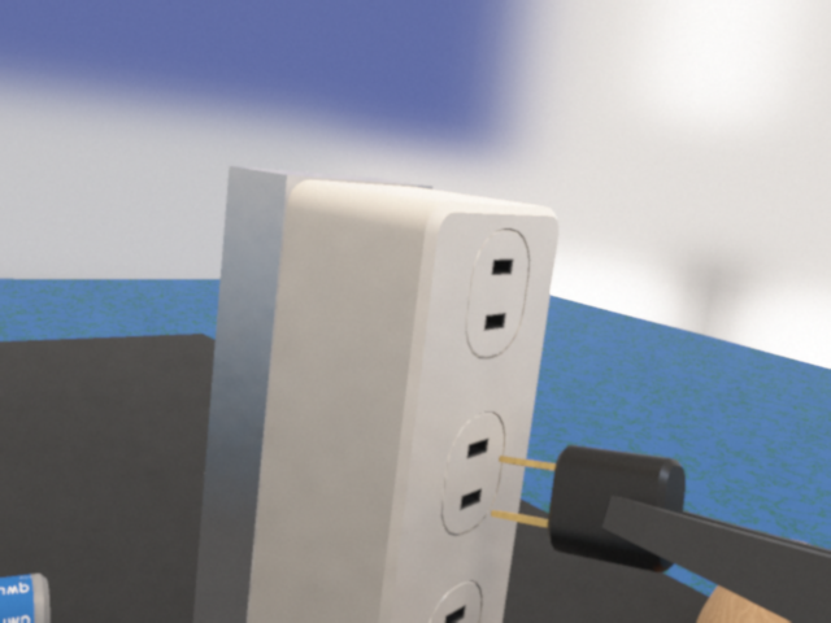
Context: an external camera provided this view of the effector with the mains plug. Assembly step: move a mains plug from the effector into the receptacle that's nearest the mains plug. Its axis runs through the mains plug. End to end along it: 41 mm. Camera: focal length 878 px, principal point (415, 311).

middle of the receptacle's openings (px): (474, 473)
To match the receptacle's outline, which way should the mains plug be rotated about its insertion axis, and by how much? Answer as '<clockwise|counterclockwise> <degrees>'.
counterclockwise 18
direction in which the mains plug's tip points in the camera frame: [-0.83, -0.04, 0.56]
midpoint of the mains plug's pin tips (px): (500, 486)
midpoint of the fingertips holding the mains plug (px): (629, 513)
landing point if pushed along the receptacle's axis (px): (481, 479)
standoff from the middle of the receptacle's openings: 5.3 mm
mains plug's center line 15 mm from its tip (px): (558, 496)
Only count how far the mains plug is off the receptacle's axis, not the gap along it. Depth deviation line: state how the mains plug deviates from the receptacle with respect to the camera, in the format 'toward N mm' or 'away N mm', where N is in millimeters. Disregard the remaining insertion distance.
away 4.2 mm
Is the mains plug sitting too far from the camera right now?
Yes
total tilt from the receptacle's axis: 10 degrees
